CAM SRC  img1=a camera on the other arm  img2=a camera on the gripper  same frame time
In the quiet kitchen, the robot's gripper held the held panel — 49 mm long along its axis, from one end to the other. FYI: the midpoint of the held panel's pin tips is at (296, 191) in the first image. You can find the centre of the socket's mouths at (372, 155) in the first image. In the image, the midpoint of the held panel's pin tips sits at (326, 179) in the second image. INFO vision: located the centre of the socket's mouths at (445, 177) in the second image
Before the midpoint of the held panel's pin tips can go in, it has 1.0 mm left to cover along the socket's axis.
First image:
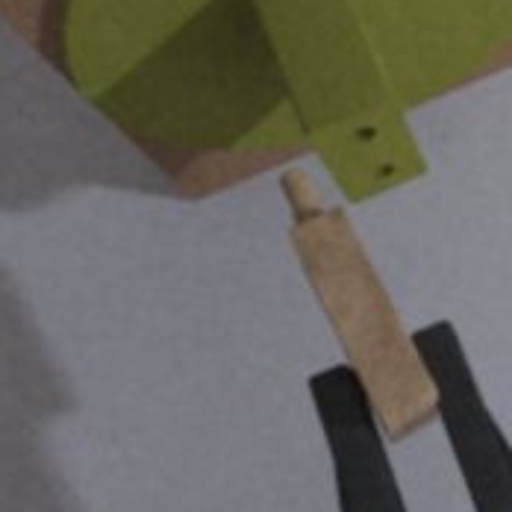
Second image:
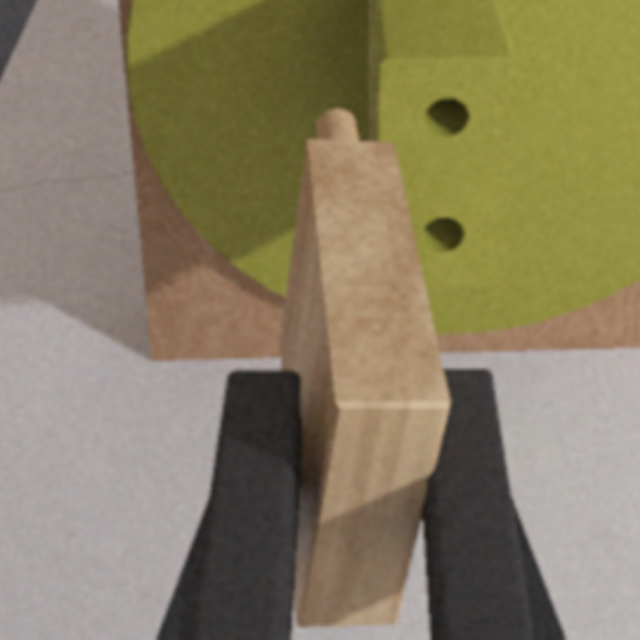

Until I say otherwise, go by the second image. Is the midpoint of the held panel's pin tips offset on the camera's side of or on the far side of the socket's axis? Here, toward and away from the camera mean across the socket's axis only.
Camera's side
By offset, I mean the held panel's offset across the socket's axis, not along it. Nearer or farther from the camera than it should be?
nearer
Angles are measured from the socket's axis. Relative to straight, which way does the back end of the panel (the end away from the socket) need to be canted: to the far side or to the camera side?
Camera side
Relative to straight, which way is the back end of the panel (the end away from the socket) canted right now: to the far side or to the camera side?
Far side
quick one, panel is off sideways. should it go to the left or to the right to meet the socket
to the right
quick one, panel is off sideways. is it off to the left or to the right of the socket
to the left
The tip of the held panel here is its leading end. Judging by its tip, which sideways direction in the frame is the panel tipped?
Left
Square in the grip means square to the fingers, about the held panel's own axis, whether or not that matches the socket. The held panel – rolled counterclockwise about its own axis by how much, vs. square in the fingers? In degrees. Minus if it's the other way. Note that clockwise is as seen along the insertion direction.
-7.9
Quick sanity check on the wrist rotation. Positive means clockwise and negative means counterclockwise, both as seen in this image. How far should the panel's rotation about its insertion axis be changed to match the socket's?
-7.6°
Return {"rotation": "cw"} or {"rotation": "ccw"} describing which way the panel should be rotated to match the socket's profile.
{"rotation": "ccw"}
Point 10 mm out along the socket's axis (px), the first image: (390, 199)
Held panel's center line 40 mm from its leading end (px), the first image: (391, 378)
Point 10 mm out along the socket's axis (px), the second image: (453, 224)
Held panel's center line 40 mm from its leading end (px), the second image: (359, 444)
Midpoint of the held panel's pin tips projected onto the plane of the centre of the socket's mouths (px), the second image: (326, 175)
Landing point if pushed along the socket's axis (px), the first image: (294, 187)
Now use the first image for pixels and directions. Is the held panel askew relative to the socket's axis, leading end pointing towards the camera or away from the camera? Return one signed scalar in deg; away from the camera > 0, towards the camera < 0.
-4.3
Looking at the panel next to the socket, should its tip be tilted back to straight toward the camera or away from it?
Its tip should be tilted back away from the camera.
